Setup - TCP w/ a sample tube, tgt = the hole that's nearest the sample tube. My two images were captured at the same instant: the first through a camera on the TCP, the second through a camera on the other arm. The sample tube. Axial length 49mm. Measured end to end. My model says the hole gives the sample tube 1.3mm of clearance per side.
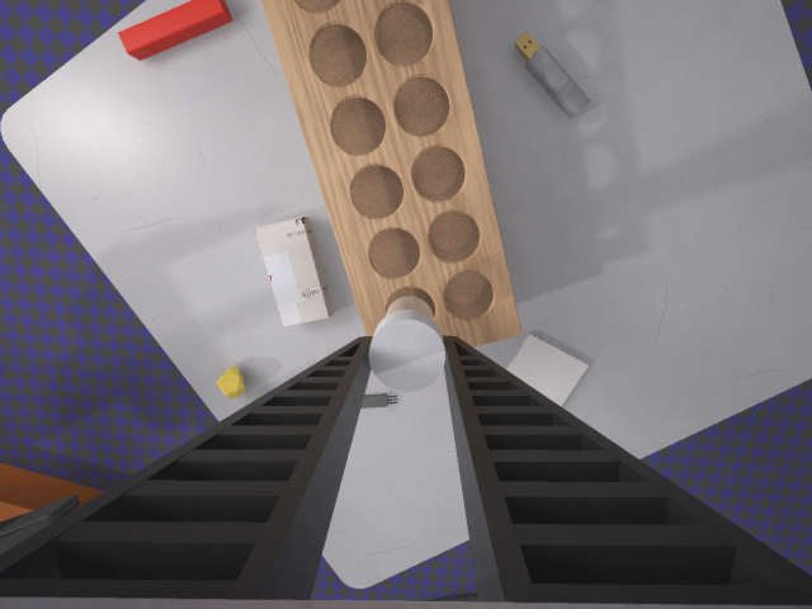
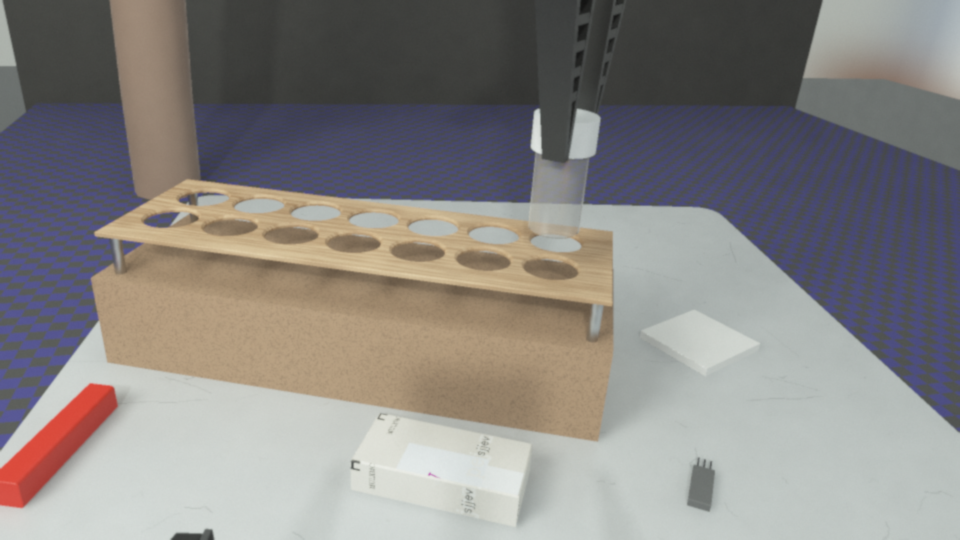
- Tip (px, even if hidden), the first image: (409, 318)
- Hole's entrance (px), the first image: (411, 311)
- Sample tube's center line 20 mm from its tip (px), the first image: (408, 331)
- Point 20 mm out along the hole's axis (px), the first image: (410, 321)
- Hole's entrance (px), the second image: (551, 266)
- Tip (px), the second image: (553, 229)
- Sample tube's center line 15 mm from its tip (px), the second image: (557, 196)
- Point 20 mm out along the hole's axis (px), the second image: (556, 224)
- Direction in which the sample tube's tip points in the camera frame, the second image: [-0.06, 0.90, 0.43]
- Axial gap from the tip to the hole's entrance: 17 mm
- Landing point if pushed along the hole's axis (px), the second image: (549, 266)
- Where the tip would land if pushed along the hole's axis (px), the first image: (410, 309)

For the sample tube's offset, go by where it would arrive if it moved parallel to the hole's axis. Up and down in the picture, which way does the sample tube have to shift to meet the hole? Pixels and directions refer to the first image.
Down

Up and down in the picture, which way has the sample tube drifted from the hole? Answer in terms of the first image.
Up

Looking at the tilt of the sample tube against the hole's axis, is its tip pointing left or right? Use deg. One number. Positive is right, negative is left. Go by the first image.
0
